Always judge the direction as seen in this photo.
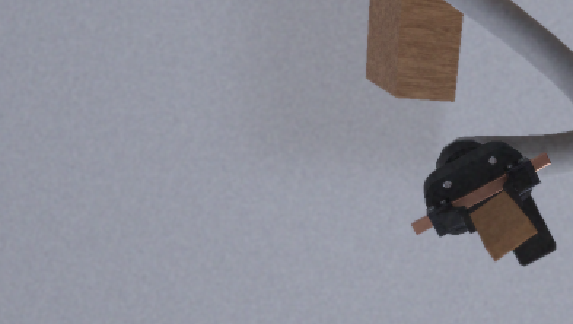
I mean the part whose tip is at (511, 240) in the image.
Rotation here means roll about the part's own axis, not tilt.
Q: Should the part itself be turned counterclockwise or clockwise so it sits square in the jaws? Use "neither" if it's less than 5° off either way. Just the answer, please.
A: Clockwise
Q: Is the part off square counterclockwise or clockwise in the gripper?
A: Counterclockwise
